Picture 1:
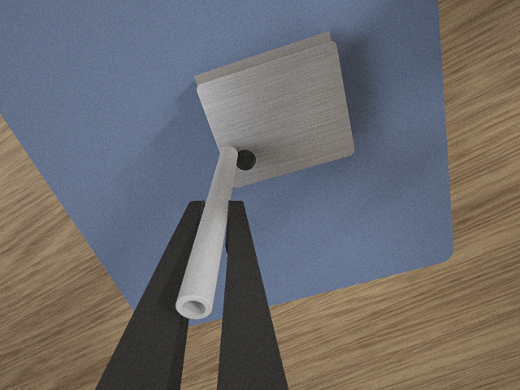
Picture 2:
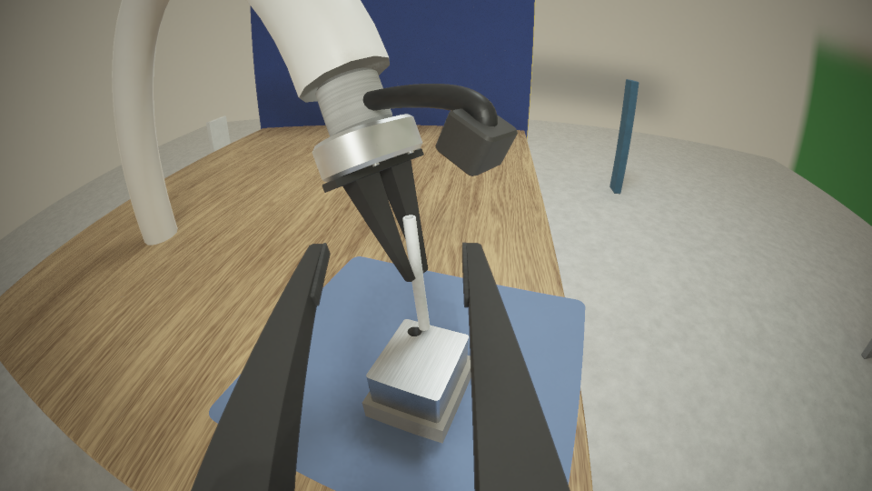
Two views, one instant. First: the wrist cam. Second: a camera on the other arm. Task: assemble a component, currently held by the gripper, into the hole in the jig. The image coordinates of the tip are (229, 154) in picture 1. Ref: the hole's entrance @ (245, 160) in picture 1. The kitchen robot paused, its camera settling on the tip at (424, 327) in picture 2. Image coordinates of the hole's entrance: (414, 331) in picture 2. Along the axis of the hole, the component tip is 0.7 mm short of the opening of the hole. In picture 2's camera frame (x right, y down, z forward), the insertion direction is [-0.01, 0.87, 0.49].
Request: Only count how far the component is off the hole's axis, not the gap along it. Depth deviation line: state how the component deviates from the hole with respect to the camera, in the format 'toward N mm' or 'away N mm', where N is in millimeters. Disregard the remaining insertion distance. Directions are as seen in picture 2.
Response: away 3.9 mm
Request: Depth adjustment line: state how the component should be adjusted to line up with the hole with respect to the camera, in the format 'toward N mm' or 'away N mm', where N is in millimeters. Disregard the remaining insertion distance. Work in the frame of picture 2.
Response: toward 3.9 mm
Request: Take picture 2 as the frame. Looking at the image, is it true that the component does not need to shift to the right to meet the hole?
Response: Yes
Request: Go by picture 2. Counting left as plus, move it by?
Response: 8.5 mm
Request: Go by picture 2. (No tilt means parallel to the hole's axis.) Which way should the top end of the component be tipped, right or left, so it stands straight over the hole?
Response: It should be tipped right.
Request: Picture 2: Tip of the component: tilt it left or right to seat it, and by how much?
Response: Left by 4.8°
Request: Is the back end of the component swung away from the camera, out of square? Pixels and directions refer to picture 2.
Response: Yes
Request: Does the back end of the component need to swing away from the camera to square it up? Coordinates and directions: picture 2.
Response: No
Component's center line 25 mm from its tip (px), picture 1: (224, 175)
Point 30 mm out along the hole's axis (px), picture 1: (242, 180)
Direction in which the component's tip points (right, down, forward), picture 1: [0.00, -0.52, 0.85]
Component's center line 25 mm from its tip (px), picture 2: (420, 302)
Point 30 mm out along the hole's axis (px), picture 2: (412, 303)
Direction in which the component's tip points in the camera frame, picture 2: [0.08, 0.91, 0.41]
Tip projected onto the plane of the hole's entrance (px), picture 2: (424, 327)
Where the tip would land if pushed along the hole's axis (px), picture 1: (229, 153)
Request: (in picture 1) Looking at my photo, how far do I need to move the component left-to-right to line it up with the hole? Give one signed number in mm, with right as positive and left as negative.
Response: +9.1 mm
